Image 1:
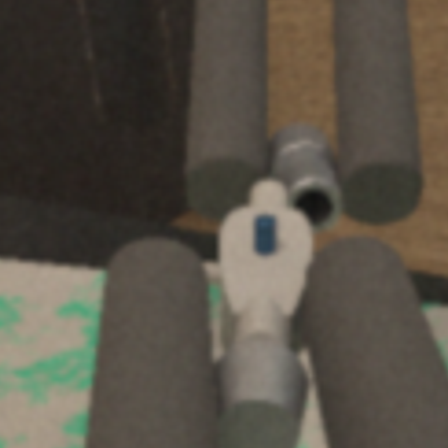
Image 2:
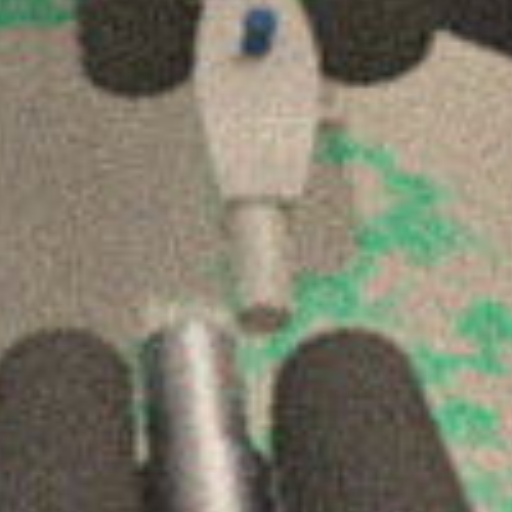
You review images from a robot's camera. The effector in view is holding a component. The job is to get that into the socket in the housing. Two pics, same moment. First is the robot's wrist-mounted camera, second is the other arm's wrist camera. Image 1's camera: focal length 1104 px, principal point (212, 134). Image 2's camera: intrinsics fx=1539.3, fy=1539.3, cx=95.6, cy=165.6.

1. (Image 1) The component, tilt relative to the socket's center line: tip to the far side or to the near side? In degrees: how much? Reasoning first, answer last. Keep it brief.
Tip at (269, 196)
50 mm back along its center line: (260, 372)
If it were straight, that would be at (302, 357)
The difference has a component of 5.9 px to the far side
At about 7.17 px/mm, that's 5.9 / 7.17 = 0.8 mm
Its back end leans asin(0.8 / 50) = 1° that way, so its tip points to the near side
Answer: 1 degree to the near side
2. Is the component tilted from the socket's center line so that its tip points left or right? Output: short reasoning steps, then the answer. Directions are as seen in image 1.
Tip at (269, 196)
50 mm back along its center line: (260, 372)
If it were straight, that would be at (302, 357)
The difference has a component of 44.5 px left
At about 8.18 px/mm, that's 44.5 / 8.18 = 5.4 mm
Its back end leans asin(5.4 / 50) = 6° that way, so its tip points right
Answer: Right
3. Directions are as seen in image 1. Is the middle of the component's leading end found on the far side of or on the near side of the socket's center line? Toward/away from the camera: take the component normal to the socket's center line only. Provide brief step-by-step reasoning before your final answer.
Image 1: tip at (269, 196), socket at (313, 207)
Image 2: tip at (262, 320), socket at (185, 346)
Let g be the gap along the axis, d the offset away from image 1's camera, and s the offset to the right in image 1
s ≈ -6.6 mm
In image 1 it looks -3.8 mm out along the axis: 0.41 g + 0.91 d + 0.04 s = -3.8
In image 2 it looks 1.6 mm out along the axis: 0.87 g - 0.46 d + 0.18 s = 1.6
Solving: g = 0.9 mm, d = -4.3 mm
Answer: Near side
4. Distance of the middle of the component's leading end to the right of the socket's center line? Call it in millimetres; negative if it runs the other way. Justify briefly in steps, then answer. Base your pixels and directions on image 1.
Tip at (269, 196), socket at (313, 207)
Gap along the axis ≈ 0.9 mm
Pushed straight in, it lands at (268, 194)
Its miss has a component of 40.1 px left
Scale that way ≈ 6.05 px/mm
Offset = 40.1 / 6.05 = 6.6 mm
Answer: -6.6
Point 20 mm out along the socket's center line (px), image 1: (329, 261)
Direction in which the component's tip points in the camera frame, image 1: [0.07, -0.38, 0.92]
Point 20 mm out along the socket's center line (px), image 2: (165, 181)
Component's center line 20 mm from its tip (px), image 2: (254, 161)
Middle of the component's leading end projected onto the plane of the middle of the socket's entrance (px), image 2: (263, 328)
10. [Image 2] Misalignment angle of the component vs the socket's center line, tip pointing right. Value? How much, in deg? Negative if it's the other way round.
-5
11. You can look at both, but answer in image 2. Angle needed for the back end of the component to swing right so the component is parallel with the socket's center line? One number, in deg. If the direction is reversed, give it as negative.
-5
